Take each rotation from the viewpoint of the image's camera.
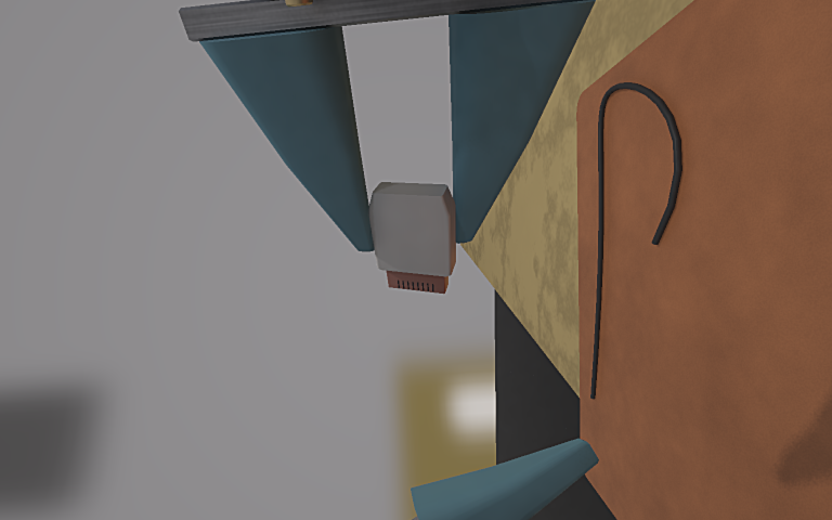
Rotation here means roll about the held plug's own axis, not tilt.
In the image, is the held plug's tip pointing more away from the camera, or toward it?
Away
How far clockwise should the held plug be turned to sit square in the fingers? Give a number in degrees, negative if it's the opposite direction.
-18
